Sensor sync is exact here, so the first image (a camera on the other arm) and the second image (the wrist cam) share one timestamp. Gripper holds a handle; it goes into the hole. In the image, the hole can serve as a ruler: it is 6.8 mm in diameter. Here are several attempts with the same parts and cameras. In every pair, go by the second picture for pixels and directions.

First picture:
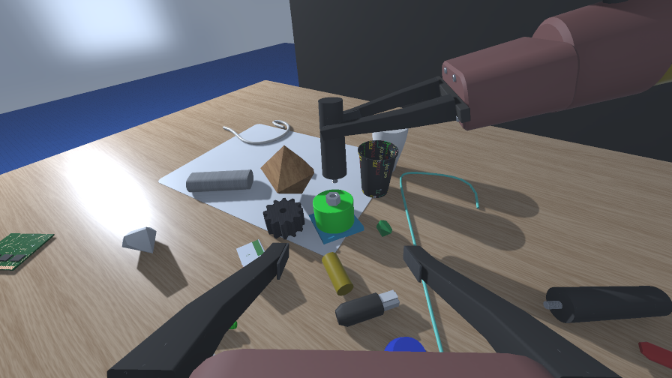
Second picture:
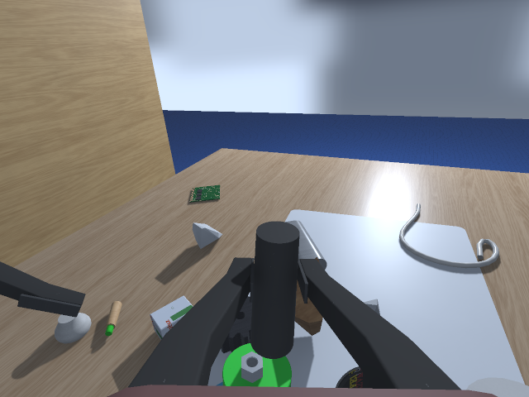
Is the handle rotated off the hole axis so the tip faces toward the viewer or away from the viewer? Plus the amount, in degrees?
away, 1°
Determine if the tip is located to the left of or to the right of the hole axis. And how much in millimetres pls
right, 11.8 mm
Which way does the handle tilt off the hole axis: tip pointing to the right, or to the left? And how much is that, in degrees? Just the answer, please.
left, 1°
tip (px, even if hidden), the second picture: (271, 352)
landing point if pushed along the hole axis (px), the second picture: (270, 363)

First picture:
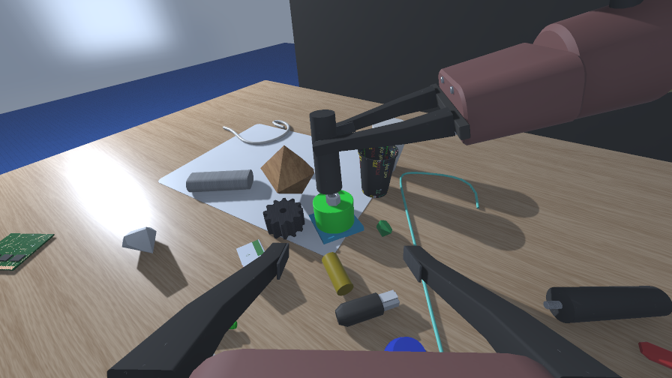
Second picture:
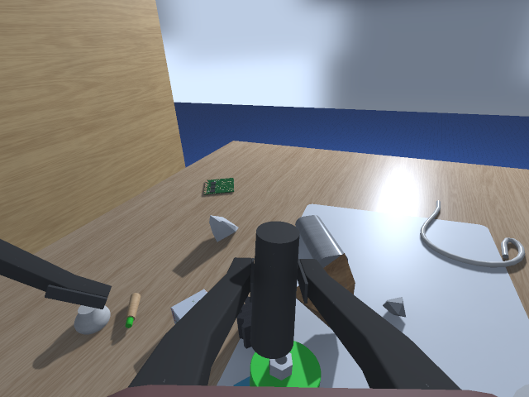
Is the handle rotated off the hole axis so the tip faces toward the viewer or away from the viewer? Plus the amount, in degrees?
0°
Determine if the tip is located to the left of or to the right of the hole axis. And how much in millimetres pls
left, 6.2 mm
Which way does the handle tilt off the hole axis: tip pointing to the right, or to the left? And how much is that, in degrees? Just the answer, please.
0°
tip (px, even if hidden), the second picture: (271, 352)
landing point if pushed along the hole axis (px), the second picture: (270, 356)

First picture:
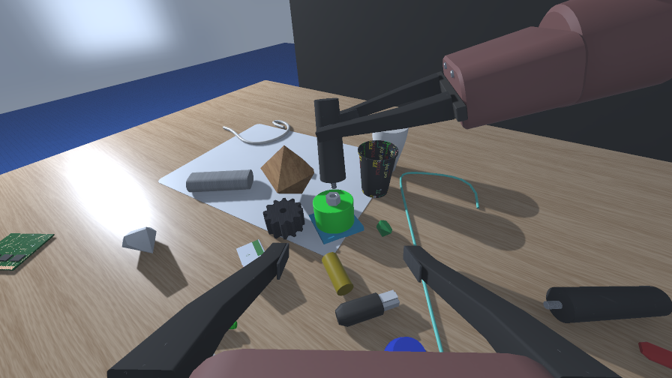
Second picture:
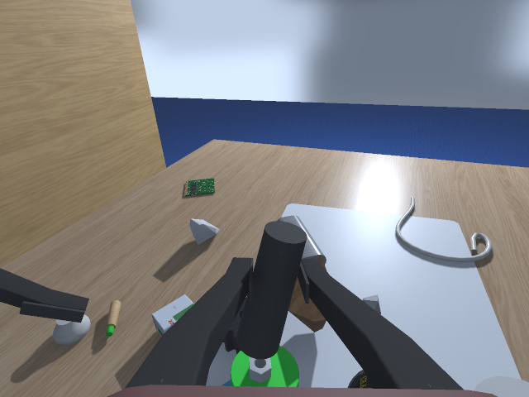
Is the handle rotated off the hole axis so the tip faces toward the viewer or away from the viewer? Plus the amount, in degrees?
toward, 3°
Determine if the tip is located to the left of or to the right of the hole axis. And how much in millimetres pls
left, 3.7 mm
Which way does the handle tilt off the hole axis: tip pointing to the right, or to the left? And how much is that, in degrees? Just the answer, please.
left, 10°
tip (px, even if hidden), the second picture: (254, 353)
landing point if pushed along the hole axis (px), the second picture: (254, 366)

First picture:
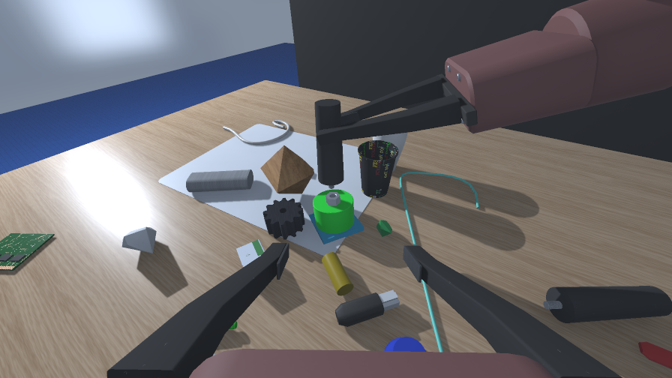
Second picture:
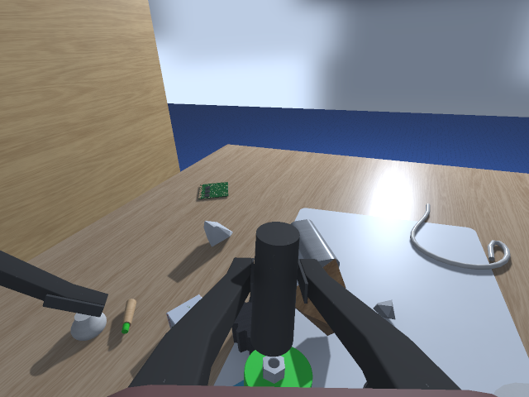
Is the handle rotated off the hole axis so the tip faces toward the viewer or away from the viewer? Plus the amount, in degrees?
away, 2°
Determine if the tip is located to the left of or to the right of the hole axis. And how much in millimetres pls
left, 2.2 mm
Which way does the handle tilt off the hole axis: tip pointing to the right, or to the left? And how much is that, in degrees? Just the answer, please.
0°
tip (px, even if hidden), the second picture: (271, 349)
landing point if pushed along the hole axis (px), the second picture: (270, 362)

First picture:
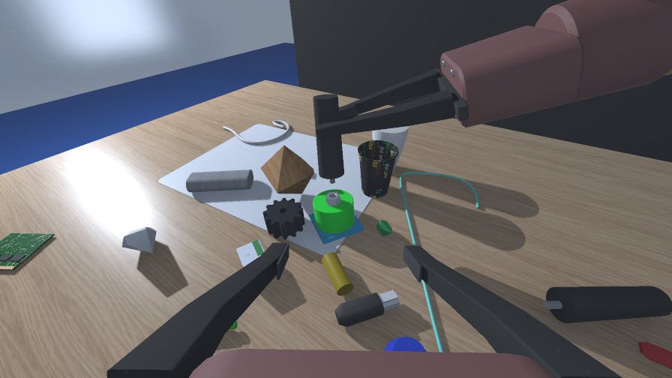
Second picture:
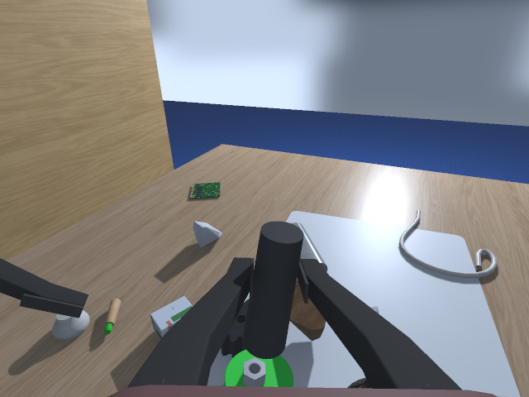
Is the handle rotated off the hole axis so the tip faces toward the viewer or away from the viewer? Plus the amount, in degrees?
toward, 1°
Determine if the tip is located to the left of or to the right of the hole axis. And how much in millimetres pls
right, 3.9 mm
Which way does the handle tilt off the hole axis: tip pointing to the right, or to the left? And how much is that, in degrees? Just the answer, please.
left, 3°
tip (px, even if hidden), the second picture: (262, 352)
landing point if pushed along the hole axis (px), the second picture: (260, 368)
